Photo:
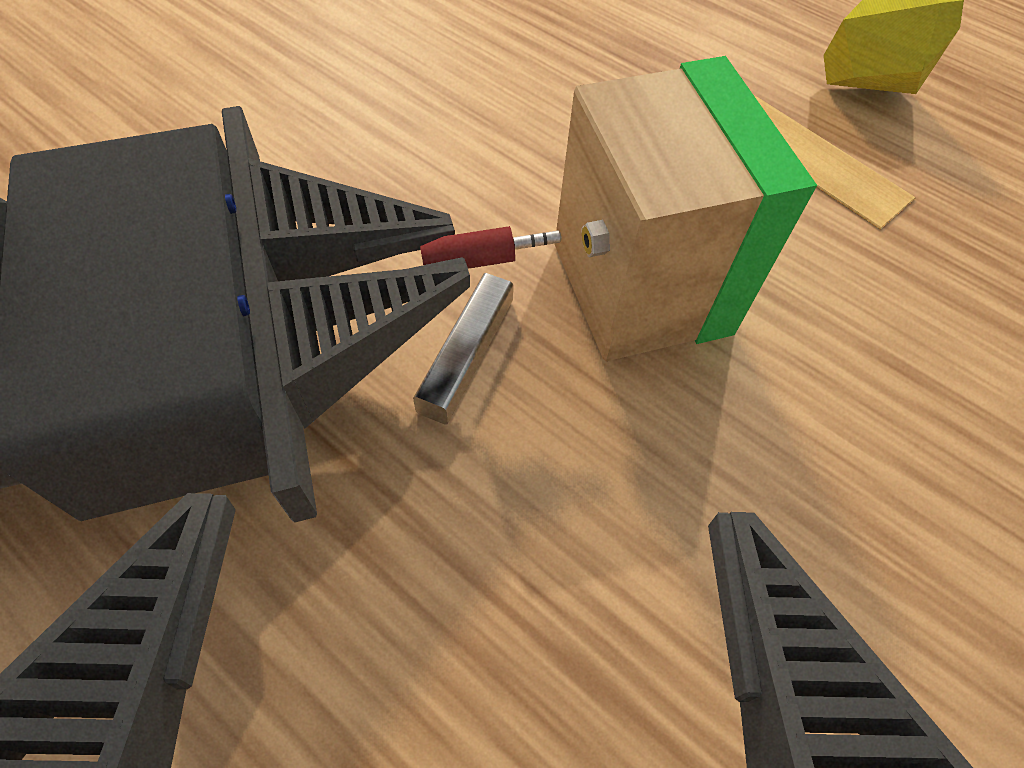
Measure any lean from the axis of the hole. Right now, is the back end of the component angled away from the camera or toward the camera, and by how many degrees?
Away from the camera, 7 degrees
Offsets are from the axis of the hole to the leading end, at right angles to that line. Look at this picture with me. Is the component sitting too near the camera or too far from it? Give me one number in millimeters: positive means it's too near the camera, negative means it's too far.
-3.0 mm
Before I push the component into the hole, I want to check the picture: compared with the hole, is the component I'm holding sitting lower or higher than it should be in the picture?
higher
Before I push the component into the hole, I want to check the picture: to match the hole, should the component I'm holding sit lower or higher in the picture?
lower
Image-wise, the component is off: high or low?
High
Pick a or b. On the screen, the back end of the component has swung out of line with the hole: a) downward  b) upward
b
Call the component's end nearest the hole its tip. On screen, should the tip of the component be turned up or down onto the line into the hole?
up
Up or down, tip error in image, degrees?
Down 3°
